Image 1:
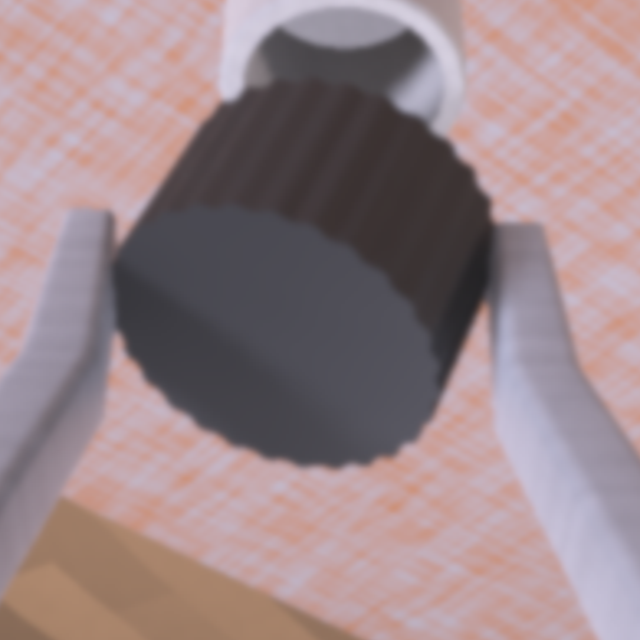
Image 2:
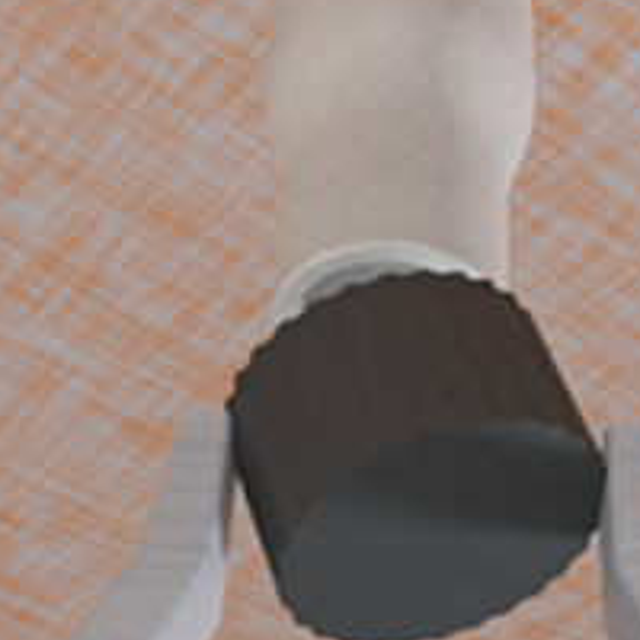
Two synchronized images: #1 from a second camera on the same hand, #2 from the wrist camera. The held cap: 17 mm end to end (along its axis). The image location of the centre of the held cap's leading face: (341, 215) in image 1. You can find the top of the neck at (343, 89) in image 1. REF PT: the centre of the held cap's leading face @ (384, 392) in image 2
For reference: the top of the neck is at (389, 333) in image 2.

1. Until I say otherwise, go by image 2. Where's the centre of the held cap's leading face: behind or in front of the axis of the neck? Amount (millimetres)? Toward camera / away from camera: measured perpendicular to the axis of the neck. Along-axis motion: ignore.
In front, 5 mm
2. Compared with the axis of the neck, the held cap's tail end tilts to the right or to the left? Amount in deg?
Right, 20°
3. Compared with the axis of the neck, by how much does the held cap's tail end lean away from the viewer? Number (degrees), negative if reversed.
0
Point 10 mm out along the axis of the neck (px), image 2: (385, 411)
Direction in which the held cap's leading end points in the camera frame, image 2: [-0.33, -0.76, 0.55]
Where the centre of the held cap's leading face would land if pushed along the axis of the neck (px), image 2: (388, 297)
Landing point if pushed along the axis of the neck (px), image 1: (342, 128)
